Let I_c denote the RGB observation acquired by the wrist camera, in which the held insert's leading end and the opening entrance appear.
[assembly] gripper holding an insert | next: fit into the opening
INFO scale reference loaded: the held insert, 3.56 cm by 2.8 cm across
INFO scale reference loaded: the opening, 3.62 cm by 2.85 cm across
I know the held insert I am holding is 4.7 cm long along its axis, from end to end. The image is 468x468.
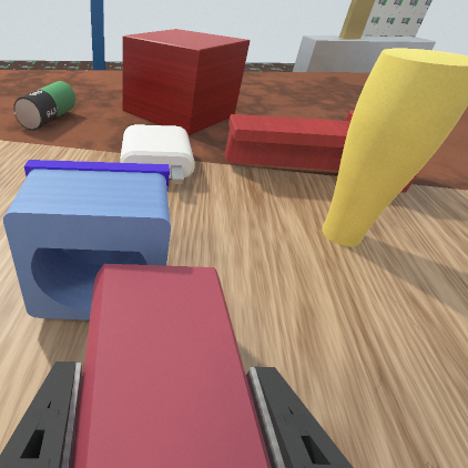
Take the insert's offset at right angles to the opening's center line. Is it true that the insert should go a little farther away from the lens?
Yes
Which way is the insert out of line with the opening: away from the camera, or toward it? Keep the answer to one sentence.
It is out of line toward the camera.
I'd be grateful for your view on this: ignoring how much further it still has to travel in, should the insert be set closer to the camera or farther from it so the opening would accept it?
farther
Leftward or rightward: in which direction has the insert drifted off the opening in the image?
Rightward
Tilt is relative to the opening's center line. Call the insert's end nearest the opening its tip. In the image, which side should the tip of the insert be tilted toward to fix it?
Right
